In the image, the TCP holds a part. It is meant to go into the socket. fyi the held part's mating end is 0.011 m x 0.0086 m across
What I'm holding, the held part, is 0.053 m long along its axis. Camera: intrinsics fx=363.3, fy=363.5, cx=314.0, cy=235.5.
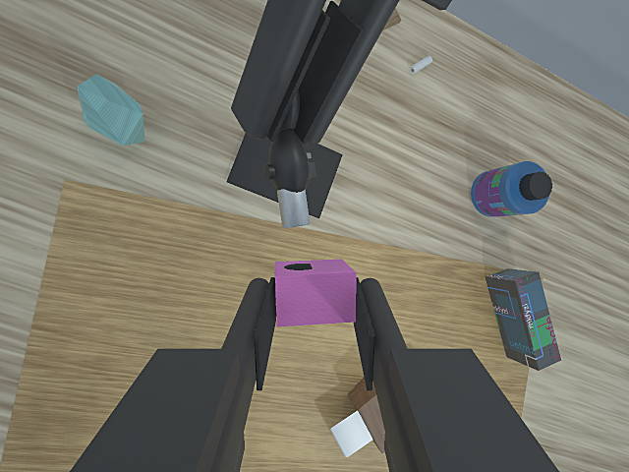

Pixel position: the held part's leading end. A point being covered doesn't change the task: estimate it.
[297, 226]
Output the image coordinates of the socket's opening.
[300, 266]
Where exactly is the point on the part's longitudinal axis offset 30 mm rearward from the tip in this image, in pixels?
[285, 143]
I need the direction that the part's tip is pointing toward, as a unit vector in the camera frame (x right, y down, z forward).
[0.14, 0.99, 0.06]
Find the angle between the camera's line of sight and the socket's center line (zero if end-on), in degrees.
78°
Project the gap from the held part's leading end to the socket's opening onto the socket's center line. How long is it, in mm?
16.5 mm
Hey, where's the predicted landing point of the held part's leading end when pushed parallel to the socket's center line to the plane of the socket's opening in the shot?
[298, 270]
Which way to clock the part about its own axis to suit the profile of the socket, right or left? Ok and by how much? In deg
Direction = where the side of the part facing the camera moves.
Left, 17°
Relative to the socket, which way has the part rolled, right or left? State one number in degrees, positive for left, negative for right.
-17
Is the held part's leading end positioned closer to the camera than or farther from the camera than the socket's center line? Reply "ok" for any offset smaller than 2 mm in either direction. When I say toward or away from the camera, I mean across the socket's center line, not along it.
Closer
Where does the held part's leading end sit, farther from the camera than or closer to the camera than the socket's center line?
Closer
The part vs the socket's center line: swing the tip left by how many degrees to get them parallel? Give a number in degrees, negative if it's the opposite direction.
7
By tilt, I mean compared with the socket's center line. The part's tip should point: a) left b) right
a
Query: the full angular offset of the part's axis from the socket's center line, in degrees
8°
